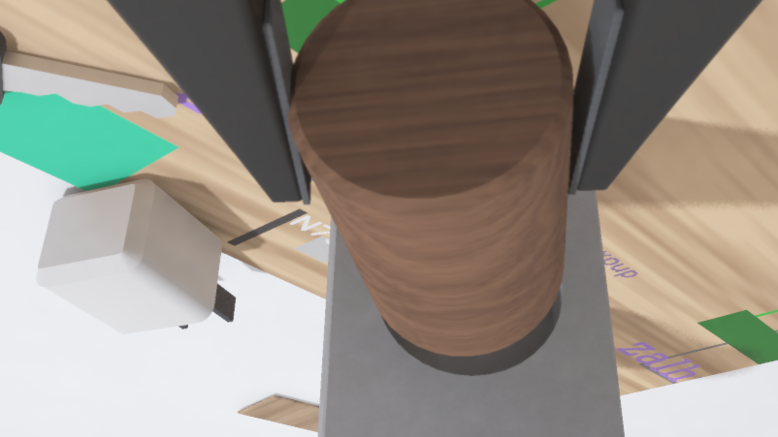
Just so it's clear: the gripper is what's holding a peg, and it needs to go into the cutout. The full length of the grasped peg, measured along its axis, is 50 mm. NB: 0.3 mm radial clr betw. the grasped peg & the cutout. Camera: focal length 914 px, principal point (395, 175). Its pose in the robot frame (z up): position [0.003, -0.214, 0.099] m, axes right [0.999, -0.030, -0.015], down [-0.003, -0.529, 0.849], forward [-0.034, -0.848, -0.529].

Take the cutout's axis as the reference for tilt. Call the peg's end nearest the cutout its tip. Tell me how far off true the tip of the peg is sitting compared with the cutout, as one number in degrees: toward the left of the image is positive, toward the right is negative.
-6°
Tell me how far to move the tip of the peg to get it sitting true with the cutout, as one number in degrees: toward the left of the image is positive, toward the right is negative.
6°
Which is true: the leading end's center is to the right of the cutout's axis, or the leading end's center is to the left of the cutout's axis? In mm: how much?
left, 1.1 mm
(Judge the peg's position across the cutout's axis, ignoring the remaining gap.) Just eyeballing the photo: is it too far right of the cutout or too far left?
It's too far left.
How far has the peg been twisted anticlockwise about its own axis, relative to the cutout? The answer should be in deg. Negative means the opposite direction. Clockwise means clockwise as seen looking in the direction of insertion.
2
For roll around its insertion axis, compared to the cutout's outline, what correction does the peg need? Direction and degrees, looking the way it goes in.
Clockwise 2°
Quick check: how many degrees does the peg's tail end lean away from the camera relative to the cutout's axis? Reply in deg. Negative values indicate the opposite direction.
-6
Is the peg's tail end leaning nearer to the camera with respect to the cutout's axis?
yes
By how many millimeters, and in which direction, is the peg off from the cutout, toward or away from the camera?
1.9 mm toward the camera
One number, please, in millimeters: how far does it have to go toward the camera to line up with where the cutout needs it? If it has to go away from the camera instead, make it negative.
-1.9 mm
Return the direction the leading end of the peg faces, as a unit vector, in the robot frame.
[0.11, -0.99, -0.09]
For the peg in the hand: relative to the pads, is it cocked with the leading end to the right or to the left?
right
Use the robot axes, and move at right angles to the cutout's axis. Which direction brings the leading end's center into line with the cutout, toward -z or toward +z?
-z
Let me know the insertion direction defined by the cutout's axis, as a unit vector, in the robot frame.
[0.00, -1.00, 0.00]
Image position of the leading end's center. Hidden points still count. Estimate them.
(464, 262)
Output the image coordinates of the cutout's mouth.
(469, 286)
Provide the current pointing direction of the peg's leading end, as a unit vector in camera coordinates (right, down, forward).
[0.14, 0.45, 0.88]
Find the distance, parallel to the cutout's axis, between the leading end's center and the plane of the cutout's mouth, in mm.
12.2 mm
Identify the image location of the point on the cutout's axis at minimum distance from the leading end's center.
(472, 251)
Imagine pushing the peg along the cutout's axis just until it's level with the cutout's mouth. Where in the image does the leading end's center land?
(461, 296)
